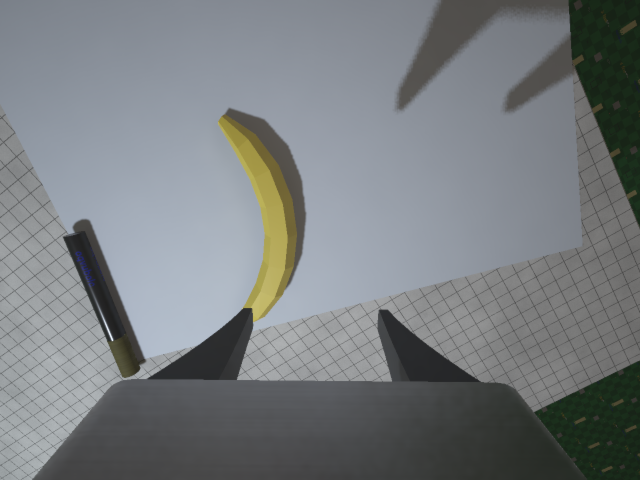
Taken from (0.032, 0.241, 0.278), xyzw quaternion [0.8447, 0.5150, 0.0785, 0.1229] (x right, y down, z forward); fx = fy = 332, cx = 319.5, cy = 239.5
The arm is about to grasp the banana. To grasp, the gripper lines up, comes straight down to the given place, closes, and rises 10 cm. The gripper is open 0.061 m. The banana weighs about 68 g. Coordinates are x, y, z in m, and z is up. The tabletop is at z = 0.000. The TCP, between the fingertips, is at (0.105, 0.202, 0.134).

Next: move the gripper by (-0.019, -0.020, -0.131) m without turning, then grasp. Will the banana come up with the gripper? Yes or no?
Yes
